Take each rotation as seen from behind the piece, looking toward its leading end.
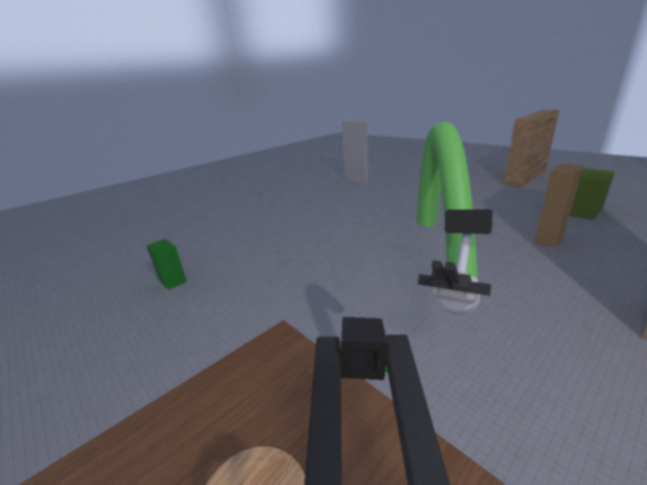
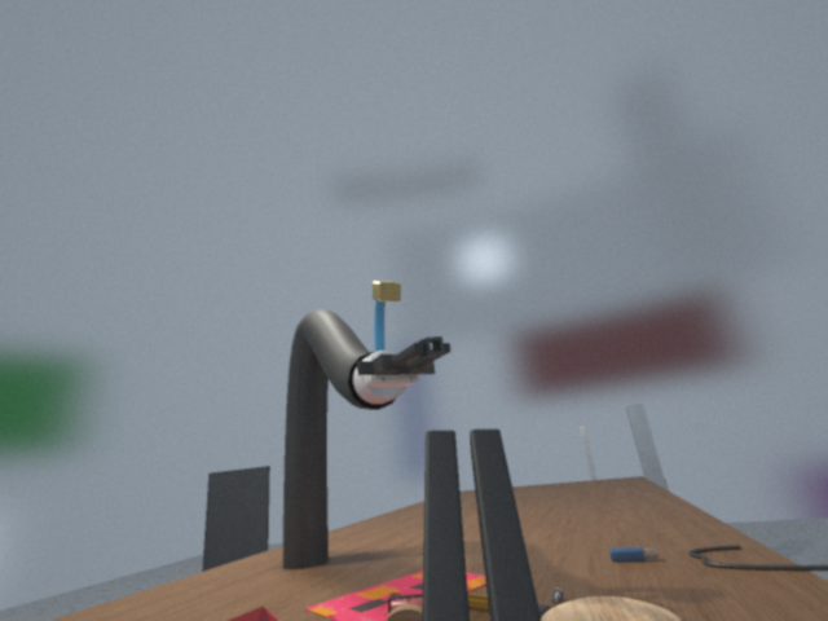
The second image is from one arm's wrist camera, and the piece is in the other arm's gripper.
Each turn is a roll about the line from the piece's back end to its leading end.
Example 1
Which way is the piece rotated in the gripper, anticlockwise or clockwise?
clockwise
